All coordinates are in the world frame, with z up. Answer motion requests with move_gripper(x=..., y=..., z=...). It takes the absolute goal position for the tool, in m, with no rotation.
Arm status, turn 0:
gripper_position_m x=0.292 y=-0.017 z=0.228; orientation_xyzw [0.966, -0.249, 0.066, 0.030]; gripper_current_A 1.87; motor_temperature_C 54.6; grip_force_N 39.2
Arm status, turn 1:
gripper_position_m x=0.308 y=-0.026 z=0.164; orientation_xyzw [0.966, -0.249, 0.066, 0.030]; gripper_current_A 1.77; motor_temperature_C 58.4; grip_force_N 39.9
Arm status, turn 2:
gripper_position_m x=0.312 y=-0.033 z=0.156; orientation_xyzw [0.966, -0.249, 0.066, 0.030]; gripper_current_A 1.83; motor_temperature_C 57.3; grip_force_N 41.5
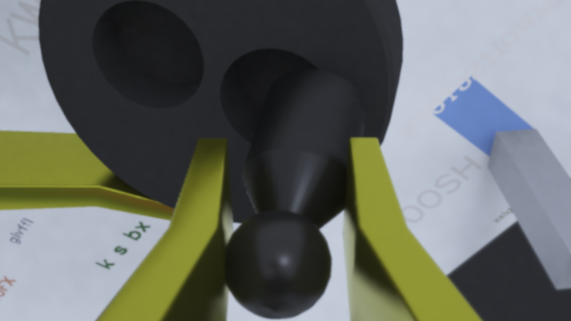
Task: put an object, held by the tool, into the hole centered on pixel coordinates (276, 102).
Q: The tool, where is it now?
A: x=0.312 y=-0.033 z=0.156
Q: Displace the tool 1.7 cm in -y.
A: move_gripper(x=0.312, y=-0.050, z=0.156)
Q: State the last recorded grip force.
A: 41.5 N
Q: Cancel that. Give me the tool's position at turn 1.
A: x=0.308 y=-0.026 z=0.164
